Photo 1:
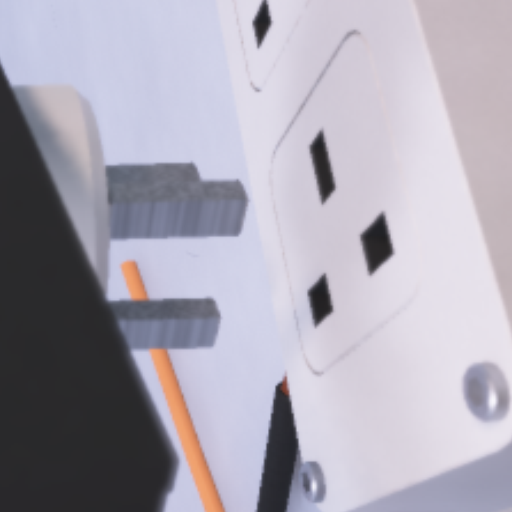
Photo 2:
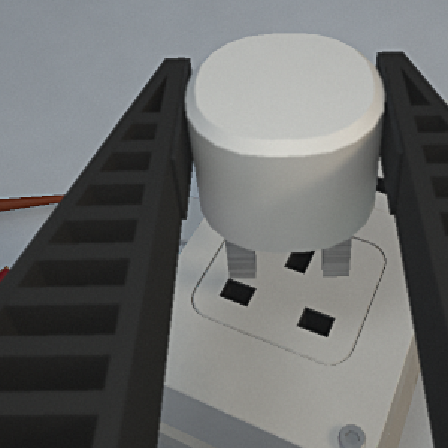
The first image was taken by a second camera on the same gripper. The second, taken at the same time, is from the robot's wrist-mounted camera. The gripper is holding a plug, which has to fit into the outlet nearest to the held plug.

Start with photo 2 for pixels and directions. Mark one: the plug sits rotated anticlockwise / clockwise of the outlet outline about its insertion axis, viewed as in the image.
anticlockwise
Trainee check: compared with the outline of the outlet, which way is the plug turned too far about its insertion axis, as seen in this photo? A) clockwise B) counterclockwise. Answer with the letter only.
B
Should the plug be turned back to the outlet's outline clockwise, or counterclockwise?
clockwise
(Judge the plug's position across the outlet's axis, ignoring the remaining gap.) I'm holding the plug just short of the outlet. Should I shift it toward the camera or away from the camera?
I should shift it away from the camera.
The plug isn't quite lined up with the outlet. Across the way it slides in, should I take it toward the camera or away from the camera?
away
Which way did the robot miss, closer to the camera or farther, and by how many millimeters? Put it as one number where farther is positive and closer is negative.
-0.9 mm
